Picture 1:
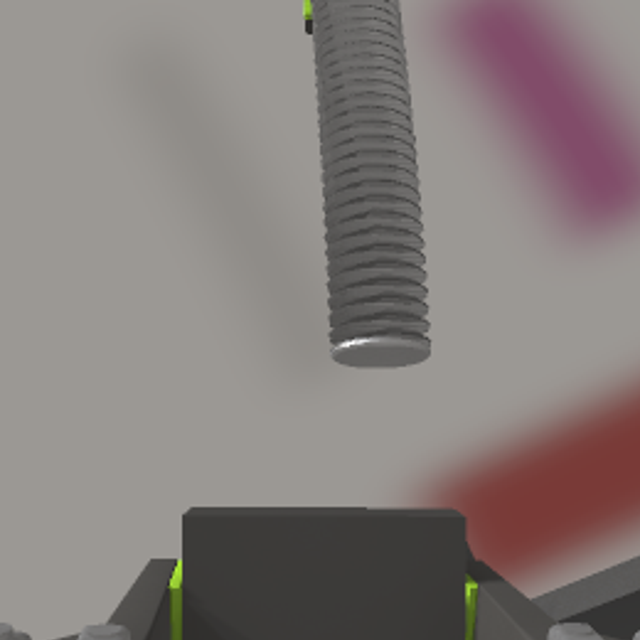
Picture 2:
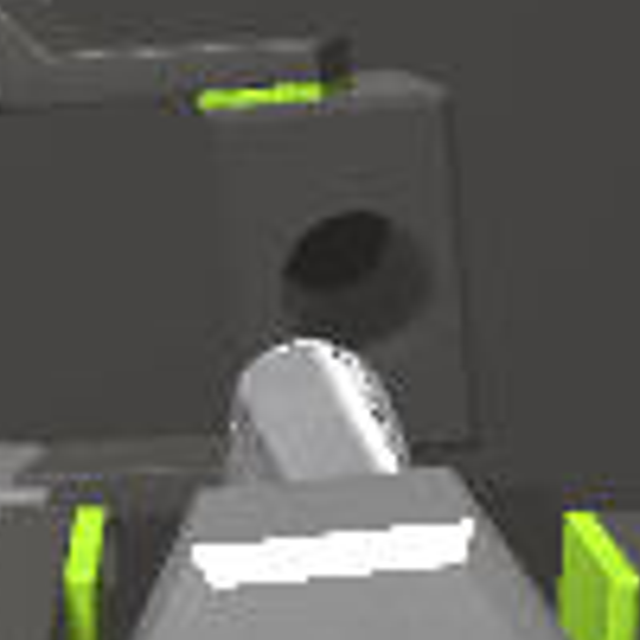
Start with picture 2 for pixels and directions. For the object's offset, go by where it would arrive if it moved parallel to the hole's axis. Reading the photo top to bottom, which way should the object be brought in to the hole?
Toward the top

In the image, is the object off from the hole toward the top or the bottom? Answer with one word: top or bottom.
bottom

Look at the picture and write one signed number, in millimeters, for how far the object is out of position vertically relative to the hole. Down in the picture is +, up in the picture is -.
+11.7 mm

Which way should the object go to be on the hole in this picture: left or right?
right

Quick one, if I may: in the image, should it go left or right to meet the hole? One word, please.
right

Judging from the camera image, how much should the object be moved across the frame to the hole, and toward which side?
8.3 mm toward the right

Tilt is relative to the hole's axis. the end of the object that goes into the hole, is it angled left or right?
right
